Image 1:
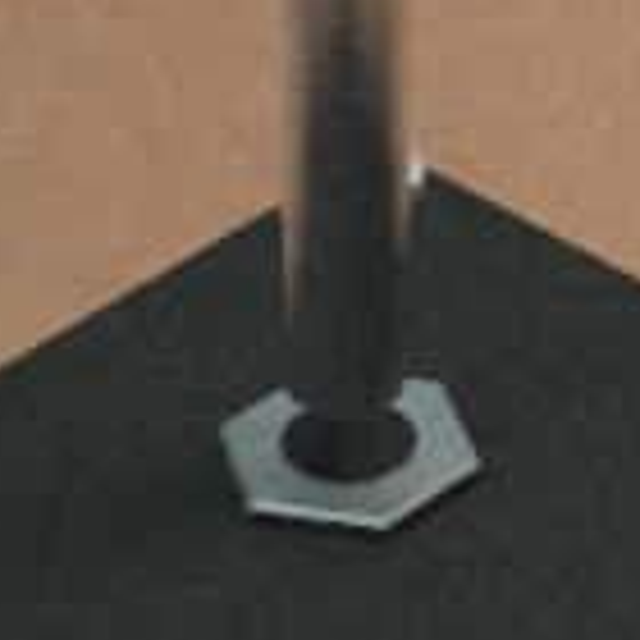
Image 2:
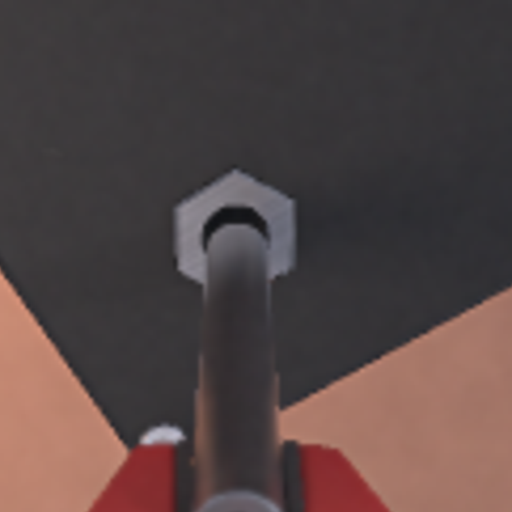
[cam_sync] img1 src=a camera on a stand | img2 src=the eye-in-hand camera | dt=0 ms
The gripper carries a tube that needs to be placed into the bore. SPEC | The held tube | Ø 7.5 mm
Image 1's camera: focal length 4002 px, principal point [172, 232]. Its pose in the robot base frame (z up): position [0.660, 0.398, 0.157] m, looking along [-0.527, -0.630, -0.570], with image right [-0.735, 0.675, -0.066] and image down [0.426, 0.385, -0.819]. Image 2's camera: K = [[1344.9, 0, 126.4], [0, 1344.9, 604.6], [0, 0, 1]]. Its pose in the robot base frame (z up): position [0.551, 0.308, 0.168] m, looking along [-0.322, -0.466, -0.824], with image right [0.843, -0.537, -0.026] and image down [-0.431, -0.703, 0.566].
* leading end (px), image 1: [343, 378]
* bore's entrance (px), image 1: [348, 440]
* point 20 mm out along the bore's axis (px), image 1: [334, 170]
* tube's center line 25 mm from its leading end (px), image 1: [347, 37]
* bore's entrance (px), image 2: [235, 238]
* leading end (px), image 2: [236, 254]
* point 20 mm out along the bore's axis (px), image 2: [242, 300]
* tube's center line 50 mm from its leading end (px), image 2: [237, 429]
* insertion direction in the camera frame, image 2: [0.03, -0.57, 0.82]
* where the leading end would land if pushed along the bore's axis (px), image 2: [235, 241]
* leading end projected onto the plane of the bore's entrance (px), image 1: [346, 436]

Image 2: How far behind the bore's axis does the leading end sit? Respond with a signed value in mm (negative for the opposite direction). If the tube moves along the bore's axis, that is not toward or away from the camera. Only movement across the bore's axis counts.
0

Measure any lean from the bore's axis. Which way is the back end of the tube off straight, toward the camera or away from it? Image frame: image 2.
Toward the camera, by 2.7°.

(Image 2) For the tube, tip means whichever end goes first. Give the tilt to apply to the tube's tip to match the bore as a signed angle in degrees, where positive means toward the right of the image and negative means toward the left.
-2.0°

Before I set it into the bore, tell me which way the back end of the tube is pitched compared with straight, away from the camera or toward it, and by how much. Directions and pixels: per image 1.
Toward the camera by 1.9°

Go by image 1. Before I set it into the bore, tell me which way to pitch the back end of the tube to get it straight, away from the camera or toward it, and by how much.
Away from the camera by 1.9°
